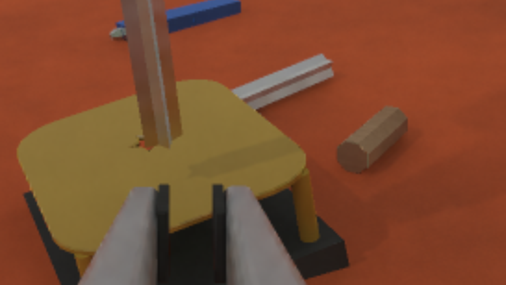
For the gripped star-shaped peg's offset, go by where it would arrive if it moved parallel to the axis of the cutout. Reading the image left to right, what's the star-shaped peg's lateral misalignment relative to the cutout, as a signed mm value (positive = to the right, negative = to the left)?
+3.4 mm
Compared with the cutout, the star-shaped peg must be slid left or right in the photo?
Left
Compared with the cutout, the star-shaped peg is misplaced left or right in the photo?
Right
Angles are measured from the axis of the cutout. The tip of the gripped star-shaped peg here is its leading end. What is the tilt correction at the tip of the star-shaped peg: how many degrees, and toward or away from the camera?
9° toward the camera
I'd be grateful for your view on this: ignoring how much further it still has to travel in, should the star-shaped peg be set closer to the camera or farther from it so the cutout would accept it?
farther
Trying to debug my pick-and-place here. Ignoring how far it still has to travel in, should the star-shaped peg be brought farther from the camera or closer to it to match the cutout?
Farther
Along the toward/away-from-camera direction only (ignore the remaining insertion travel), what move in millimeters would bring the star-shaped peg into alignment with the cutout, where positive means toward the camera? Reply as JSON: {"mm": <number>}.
{"mm": -27.0}
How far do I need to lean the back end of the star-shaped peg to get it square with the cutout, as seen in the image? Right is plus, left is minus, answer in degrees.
-3°
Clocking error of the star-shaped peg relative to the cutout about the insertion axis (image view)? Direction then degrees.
CCW 20 deg
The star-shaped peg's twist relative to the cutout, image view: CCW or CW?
CCW
